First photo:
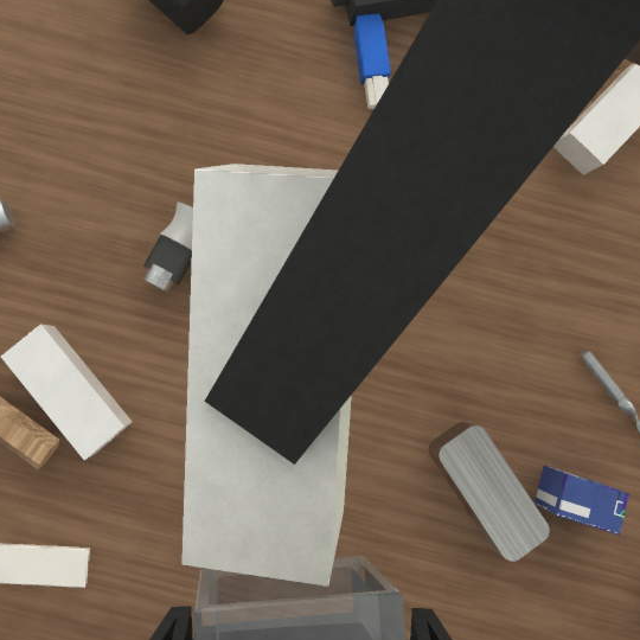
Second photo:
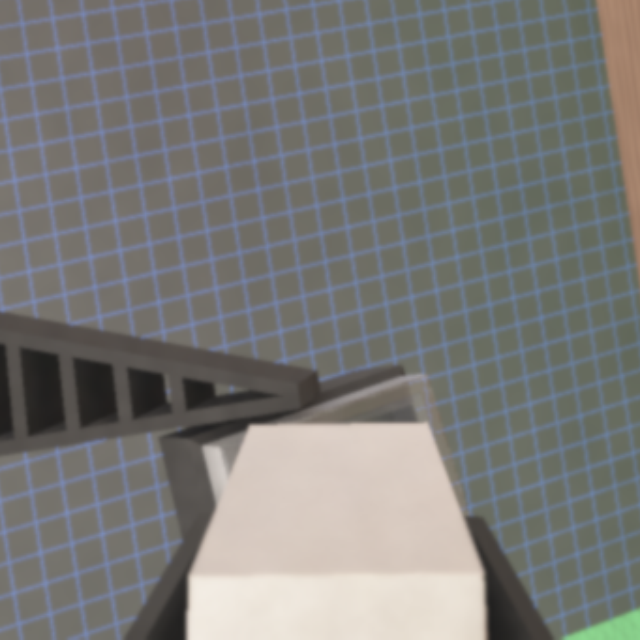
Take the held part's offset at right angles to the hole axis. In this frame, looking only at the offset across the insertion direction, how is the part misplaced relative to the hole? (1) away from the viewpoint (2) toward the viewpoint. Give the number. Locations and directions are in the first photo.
2
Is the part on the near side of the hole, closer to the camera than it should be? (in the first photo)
Yes
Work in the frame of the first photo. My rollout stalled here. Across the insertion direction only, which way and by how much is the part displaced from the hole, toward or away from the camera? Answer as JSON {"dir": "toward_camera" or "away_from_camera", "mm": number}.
{"dir": "toward_camera", "mm": 5}
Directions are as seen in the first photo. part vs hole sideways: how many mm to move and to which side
3 mm, right
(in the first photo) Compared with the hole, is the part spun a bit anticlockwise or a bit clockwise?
clockwise
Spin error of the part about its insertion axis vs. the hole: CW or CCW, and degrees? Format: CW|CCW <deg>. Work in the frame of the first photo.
CW 15
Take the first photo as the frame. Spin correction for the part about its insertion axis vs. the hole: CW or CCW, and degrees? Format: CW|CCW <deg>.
CCW 15
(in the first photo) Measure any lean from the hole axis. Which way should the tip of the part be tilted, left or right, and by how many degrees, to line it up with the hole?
Right, 5 degrees
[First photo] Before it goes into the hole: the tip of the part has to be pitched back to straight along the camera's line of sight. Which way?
Toward the lens
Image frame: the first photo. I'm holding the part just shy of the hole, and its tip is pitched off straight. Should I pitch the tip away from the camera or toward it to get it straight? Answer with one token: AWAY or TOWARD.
TOWARD
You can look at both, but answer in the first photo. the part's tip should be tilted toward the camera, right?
yes
